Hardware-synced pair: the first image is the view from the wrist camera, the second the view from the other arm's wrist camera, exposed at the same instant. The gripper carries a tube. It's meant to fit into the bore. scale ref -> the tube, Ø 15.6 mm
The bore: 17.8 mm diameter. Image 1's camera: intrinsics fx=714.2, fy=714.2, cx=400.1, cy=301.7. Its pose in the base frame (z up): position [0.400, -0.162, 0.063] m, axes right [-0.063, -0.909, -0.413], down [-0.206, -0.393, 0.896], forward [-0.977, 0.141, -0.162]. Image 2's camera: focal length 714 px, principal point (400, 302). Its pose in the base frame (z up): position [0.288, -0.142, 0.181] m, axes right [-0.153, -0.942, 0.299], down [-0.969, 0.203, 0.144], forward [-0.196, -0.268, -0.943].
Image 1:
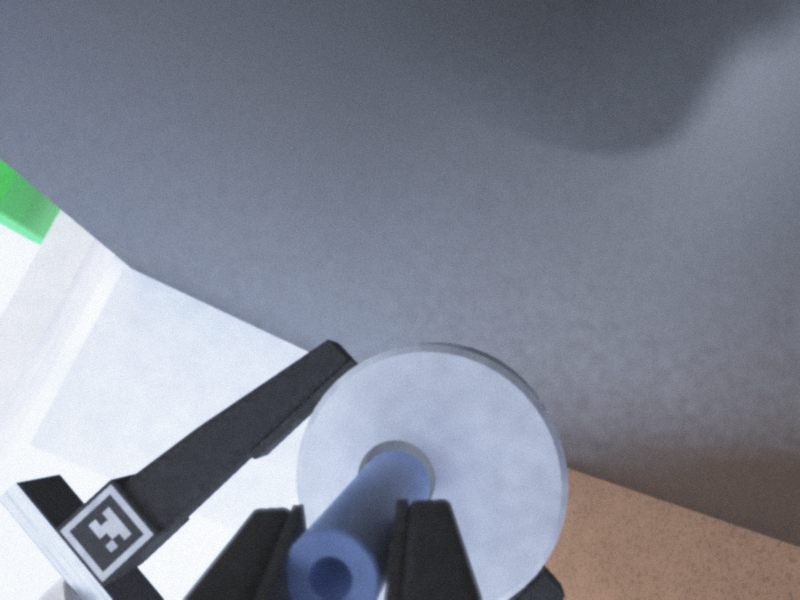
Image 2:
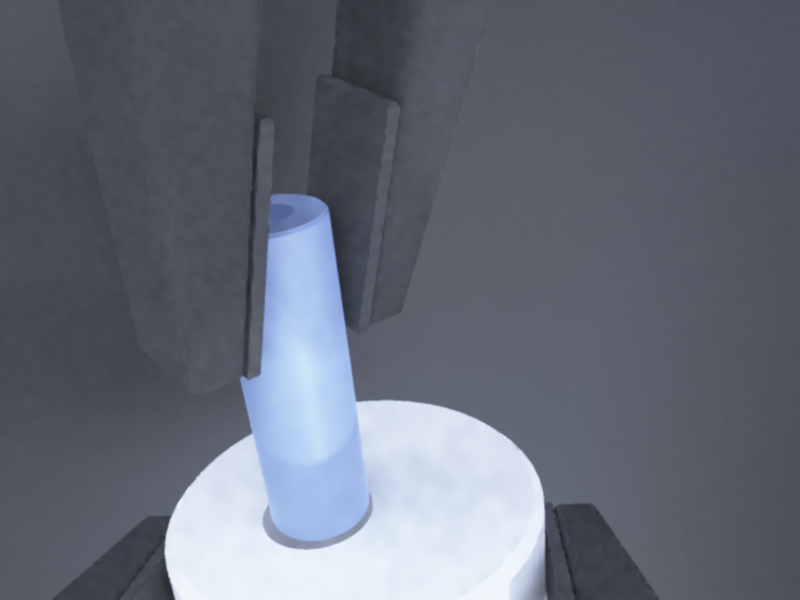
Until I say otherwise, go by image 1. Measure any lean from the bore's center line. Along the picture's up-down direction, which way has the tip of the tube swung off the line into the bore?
Upward
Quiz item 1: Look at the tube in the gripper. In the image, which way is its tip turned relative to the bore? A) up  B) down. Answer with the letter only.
A
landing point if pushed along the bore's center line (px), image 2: (321, 512)
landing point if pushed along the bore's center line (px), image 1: (397, 483)
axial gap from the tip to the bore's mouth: 0.0017 m
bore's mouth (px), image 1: (396, 479)
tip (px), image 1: (395, 484)
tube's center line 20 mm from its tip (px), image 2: (301, 400)
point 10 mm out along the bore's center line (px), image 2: (309, 458)
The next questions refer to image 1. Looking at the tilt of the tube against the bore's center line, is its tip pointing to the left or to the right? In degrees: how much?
right, 3.4 deg
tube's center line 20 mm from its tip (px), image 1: (374, 515)
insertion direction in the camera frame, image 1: [0.14, 0.03, 0.99]
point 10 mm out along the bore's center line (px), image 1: (389, 490)
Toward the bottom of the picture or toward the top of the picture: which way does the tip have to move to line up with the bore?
up
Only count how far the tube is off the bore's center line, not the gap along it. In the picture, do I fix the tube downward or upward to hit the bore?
Fix it upward in the picture.
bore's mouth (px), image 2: (318, 510)
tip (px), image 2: (320, 503)
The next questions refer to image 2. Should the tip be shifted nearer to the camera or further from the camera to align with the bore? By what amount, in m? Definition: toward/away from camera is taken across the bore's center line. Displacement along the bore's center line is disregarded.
further, 0.0005 m
